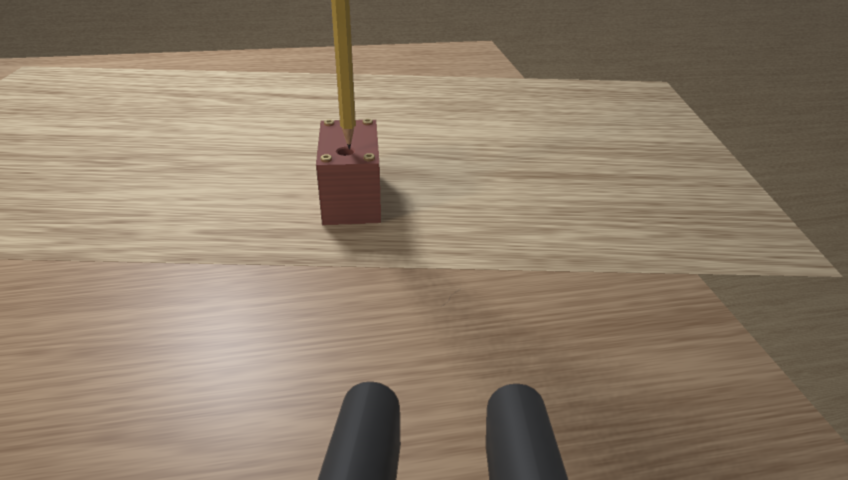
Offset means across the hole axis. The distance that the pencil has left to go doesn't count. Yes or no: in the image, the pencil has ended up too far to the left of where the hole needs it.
No
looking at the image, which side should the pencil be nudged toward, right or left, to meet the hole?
left
